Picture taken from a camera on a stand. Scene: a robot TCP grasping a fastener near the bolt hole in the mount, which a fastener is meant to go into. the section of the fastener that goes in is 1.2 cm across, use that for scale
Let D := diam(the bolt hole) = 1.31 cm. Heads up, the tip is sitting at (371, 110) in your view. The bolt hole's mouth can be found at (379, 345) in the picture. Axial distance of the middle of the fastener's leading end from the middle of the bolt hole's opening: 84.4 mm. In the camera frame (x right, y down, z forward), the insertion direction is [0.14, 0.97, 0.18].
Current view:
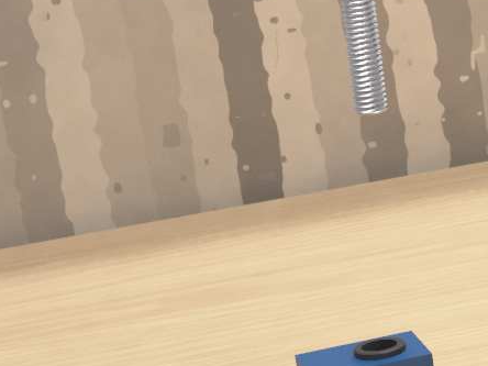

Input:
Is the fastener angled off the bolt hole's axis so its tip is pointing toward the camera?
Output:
no
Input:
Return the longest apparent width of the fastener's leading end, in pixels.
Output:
33
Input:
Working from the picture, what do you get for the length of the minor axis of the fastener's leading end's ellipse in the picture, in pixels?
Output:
9
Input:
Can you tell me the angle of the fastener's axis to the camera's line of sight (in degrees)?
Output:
74
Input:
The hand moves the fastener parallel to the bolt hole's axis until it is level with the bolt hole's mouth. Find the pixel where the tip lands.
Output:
(406, 341)
